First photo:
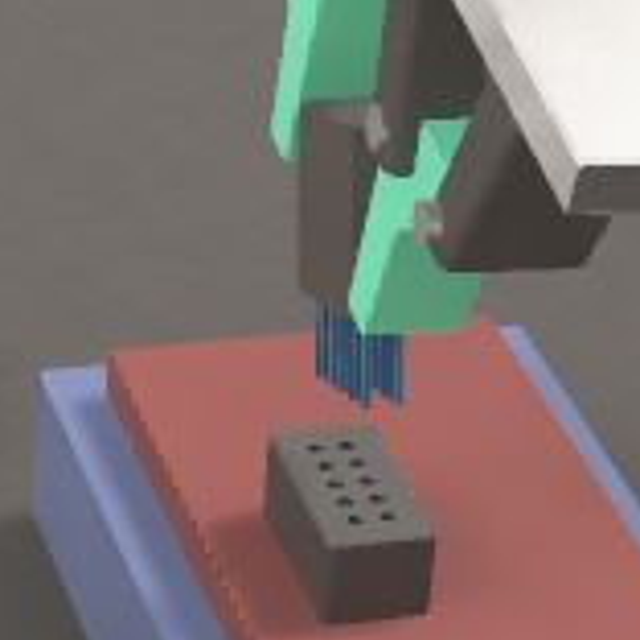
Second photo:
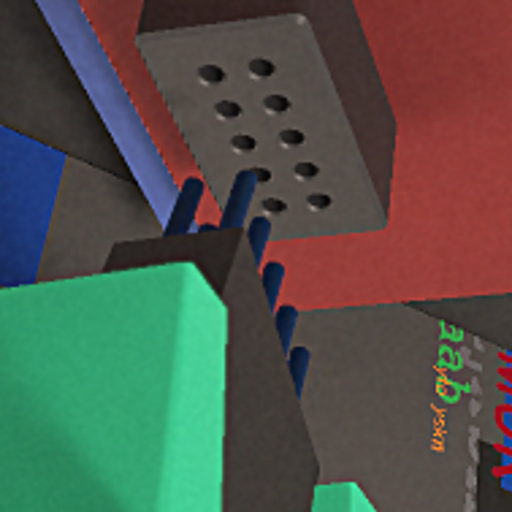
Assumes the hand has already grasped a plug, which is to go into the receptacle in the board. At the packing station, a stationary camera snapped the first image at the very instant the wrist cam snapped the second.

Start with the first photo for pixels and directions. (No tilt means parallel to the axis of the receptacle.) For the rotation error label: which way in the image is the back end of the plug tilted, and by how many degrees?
Left, 4°
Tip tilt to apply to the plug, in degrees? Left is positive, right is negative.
+4°
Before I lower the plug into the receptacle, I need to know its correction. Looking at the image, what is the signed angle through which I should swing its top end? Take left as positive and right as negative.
-4°
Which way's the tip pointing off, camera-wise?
Toward the camera.
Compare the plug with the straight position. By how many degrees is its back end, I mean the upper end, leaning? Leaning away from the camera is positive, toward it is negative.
+18°
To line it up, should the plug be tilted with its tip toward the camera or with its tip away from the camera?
Tilt it 18° with its tip away from the camera.
